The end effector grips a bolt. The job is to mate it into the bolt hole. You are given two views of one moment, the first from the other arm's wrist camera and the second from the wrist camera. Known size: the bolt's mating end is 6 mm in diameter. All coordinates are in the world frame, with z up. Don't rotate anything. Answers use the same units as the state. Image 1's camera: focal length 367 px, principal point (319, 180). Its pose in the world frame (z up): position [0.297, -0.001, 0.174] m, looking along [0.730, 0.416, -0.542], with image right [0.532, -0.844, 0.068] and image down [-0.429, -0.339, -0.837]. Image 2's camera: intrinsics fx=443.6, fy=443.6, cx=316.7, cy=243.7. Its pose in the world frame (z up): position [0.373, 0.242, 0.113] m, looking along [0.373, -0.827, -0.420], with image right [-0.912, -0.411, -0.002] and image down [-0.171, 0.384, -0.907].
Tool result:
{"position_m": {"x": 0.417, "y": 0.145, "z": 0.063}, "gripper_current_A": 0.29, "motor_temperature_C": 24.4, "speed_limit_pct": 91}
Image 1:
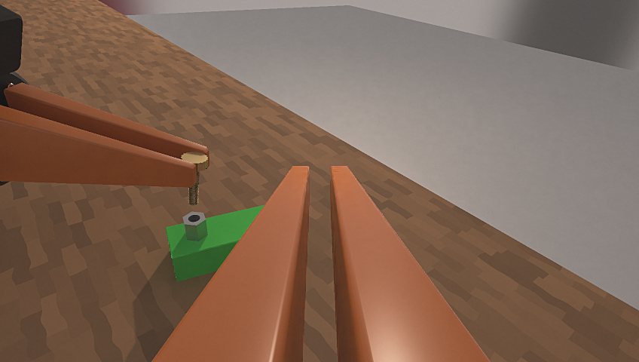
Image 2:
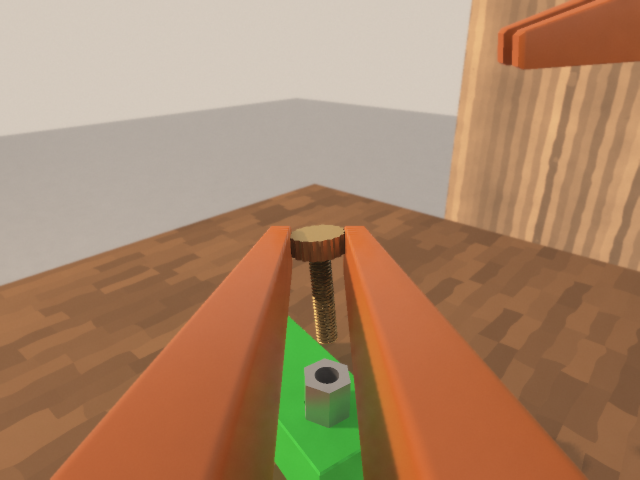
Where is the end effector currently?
{"x": 0.417, "y": 0.145, "z": 0.063}
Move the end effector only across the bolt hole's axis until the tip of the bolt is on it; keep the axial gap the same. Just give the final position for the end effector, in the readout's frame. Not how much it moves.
{"x": 0.417, "y": 0.146, "z": 0.063}
